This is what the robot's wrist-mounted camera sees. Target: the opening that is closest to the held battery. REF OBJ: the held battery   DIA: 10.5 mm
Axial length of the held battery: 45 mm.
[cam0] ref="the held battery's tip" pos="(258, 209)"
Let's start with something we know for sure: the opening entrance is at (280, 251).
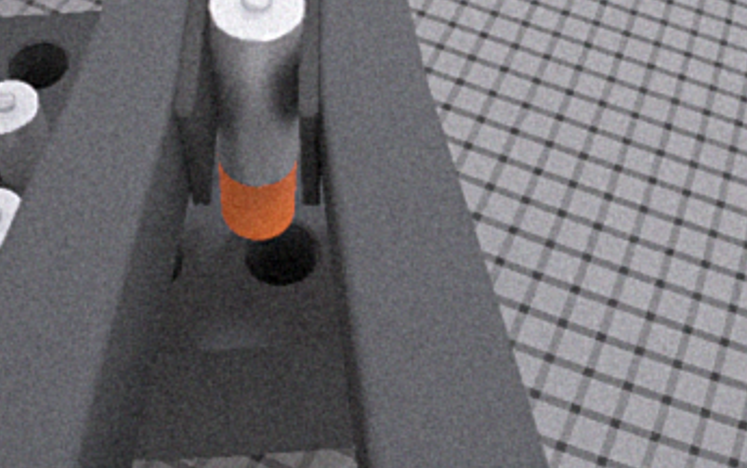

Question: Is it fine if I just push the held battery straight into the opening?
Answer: No. Swing the held battery's rear end 2 deg left, pivoting on its lower end. Move the held battery 2.9 mm right and 1.6 mm closer to the camera. Then slide it straight in.
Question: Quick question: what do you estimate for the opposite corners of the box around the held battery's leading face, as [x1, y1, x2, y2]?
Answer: [223, 180, 292, 239]
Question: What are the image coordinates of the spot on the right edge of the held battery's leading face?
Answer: (292, 207)
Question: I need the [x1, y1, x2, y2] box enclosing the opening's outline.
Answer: [243, 220, 318, 284]
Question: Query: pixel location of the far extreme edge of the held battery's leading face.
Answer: (256, 180)
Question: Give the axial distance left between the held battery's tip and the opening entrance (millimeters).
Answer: 10.1
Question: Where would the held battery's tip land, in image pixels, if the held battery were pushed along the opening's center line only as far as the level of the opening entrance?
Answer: (261, 244)
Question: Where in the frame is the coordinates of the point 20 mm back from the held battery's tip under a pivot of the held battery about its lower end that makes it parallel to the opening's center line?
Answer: (250, 126)
